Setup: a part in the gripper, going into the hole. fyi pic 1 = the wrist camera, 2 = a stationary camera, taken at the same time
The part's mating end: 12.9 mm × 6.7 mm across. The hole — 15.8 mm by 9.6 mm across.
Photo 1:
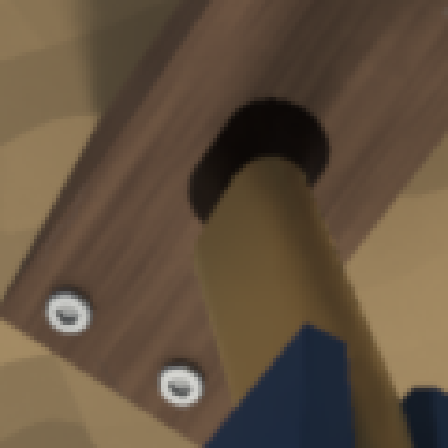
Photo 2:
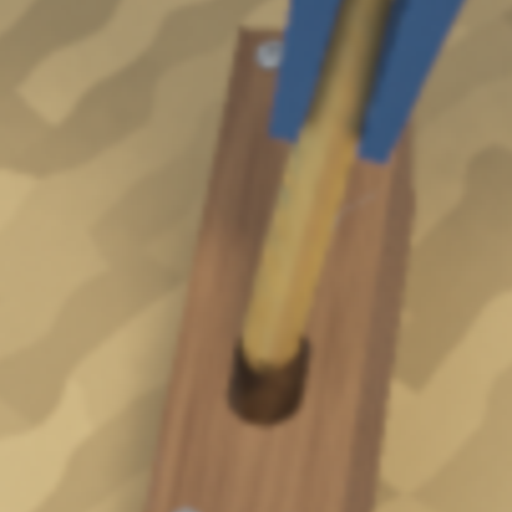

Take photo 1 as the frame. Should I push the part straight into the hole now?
No. Tilt the part's back end 16° to the left and 12° further from the camera, pivoting on its leading end. Then push it straight in.
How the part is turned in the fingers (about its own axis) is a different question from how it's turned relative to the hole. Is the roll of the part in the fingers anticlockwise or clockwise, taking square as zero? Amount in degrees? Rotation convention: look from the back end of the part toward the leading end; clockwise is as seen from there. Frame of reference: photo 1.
0°
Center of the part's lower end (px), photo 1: (243, 203)
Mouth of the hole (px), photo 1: (258, 171)
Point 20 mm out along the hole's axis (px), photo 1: (211, 292)
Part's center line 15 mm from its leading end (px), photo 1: (270, 280)
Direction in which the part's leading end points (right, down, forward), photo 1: [-0.14, -0.24, 0.96]
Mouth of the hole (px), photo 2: (269, 373)
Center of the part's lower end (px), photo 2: (266, 351)
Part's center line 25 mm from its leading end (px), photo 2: (311, 191)
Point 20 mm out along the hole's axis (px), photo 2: (259, 274)
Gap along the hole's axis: 5.2 mm
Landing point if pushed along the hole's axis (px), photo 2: (268, 376)
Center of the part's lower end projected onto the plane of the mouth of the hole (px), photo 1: (255, 174)
